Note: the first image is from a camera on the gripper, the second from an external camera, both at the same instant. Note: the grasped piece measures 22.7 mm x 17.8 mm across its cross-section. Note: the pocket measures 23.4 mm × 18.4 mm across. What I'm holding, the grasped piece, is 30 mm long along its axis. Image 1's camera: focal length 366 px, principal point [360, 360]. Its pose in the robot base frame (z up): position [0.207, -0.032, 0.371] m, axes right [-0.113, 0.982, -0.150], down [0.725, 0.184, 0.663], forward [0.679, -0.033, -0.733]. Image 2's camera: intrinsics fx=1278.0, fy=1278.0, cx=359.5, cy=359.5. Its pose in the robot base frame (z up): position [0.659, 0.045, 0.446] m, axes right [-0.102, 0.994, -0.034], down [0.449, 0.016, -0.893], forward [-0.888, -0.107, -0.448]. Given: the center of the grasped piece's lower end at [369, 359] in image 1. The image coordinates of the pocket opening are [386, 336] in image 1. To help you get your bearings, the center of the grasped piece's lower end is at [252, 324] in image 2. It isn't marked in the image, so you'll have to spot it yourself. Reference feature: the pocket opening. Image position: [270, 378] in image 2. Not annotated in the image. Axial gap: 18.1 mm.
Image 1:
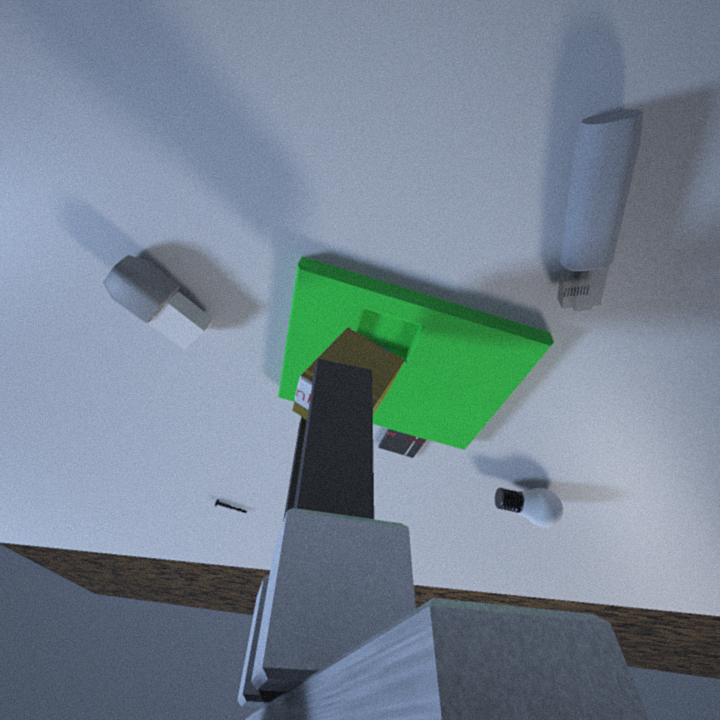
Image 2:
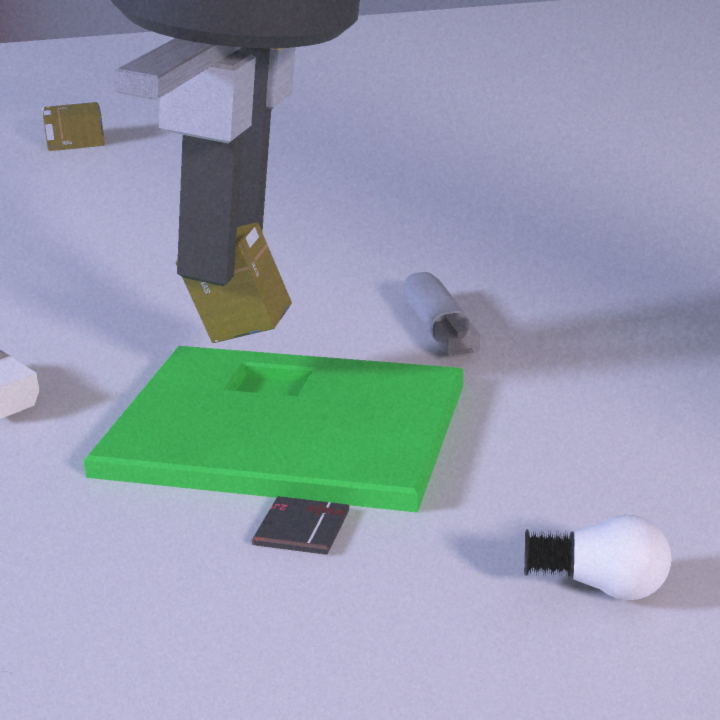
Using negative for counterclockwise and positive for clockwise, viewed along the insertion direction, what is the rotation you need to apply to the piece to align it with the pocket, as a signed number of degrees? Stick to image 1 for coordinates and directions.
-2°
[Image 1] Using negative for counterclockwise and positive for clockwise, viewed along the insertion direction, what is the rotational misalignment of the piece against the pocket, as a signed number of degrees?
+2°
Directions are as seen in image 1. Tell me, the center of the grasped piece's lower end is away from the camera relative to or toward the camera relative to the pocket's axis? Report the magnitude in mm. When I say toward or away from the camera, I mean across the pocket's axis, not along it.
2.8 mm toward
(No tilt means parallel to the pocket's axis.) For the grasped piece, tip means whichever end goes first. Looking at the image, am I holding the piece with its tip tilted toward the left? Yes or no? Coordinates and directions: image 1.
No
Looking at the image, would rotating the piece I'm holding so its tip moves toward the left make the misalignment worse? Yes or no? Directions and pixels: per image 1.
No
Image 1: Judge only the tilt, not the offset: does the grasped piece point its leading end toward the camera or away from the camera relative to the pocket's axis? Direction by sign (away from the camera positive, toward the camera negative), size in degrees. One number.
1
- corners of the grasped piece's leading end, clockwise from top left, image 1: [349, 327], [403, 359], [387, 389], [338, 359]
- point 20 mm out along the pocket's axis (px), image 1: [380, 371]
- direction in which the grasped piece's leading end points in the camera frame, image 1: [0.46, -0.56, 0.69]
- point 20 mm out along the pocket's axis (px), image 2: [265, 322]
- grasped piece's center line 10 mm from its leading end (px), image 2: [240, 296]
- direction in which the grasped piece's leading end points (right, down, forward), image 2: [0.35, 0.86, 0.37]
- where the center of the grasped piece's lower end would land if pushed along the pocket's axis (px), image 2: [256, 374]
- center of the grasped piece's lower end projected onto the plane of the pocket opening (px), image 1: [375, 329]
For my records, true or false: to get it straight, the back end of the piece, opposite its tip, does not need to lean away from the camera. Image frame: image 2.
True
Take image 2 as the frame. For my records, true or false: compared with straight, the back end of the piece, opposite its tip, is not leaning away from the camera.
False
